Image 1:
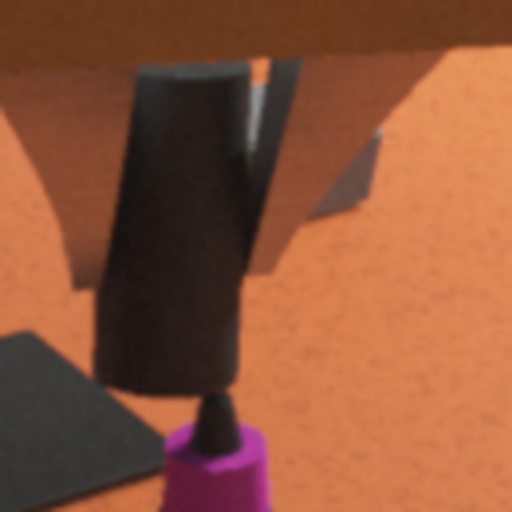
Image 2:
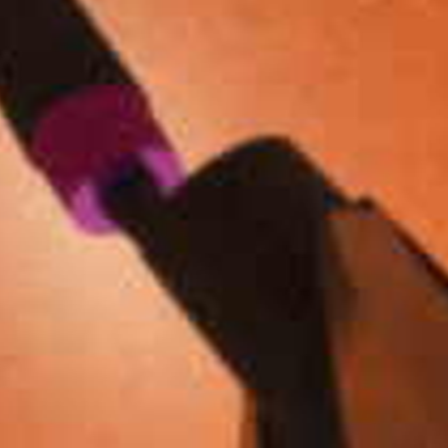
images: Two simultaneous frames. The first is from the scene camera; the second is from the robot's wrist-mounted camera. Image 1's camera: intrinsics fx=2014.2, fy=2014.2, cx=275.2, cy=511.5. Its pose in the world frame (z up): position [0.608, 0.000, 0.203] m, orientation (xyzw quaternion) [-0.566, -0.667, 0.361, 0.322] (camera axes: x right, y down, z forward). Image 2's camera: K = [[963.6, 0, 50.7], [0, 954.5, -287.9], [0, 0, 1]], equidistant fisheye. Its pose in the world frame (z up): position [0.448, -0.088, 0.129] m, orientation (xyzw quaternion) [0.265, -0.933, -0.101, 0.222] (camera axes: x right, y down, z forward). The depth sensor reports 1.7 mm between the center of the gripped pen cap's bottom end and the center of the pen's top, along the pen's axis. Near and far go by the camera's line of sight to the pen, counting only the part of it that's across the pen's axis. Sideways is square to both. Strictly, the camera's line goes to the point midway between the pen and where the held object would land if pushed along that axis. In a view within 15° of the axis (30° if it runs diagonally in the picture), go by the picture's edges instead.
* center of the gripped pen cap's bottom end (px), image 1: (165, 375)
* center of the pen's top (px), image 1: (216, 397)
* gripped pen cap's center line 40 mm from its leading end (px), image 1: (174, 81)
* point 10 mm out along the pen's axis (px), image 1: (216, 331)
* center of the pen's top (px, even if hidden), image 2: (157, 238)
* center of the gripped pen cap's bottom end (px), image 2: (218, 202)
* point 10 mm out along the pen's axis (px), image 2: (201, 304)
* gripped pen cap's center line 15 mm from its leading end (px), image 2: (307, 302)
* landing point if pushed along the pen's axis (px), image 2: (210, 192)
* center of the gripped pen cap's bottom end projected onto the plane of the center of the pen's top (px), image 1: (165, 386)

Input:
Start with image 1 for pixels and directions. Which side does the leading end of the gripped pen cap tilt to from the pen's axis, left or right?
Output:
left

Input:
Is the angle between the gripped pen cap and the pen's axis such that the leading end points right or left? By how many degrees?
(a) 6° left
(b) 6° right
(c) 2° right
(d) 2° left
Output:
d

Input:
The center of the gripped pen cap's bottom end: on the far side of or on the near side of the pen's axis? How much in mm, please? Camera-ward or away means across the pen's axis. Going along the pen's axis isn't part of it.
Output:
far side, 3 mm

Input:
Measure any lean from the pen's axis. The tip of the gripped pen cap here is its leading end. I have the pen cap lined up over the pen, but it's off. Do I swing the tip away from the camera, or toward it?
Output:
Away from the camera.

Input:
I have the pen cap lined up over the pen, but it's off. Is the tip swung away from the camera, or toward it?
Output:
Toward the camera.

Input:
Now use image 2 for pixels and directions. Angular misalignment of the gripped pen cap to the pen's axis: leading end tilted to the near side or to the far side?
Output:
near side

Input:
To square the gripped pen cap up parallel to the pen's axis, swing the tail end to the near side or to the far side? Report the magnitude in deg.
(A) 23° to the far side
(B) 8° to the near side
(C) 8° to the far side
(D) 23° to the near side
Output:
B

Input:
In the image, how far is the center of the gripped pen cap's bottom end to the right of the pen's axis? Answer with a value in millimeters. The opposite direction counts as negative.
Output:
7

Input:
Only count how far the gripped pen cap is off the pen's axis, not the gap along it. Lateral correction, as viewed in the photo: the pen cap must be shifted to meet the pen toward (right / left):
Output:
Left
